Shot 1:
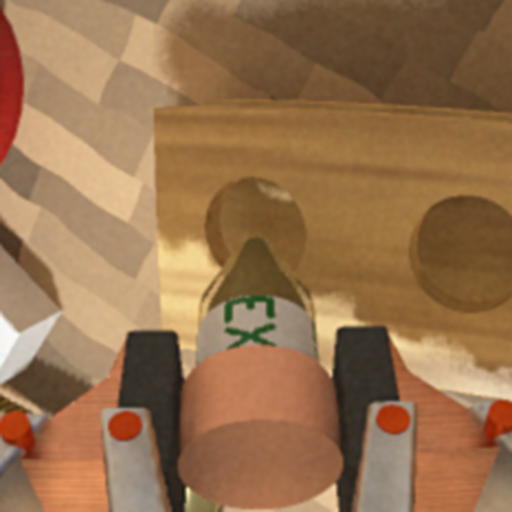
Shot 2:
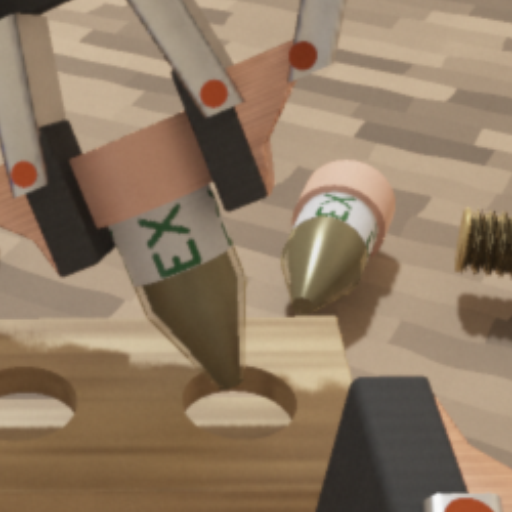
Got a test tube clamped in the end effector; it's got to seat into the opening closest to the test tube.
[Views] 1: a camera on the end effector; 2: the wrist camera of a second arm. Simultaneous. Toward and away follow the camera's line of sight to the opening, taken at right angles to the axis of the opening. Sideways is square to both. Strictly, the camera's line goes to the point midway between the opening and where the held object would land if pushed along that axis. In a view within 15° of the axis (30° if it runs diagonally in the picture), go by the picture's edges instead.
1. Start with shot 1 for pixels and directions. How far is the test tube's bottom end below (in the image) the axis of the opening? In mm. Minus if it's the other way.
1.9

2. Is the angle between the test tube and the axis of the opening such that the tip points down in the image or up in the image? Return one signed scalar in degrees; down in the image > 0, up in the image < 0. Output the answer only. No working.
-34

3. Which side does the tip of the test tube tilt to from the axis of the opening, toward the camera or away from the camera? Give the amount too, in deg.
away, 7 degrees
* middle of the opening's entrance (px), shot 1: (254, 232)
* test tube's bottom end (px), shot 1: (255, 243)
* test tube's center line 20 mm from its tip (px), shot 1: (256, 322)
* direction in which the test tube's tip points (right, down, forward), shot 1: [-0.07, -0.71, 0.70]
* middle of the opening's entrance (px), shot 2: (239, 400)
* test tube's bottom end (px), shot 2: (231, 384)
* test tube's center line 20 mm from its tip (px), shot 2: (190, 282)
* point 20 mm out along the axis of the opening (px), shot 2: (246, 311)
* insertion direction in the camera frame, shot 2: [0.01, 0.78, 0.63]
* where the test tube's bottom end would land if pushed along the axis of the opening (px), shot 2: (230, 396)
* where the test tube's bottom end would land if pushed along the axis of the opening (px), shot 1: (261, 239)

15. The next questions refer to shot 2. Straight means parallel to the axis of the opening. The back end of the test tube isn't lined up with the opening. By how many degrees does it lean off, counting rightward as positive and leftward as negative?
-25°

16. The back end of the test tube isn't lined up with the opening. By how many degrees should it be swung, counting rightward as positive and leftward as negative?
+25°
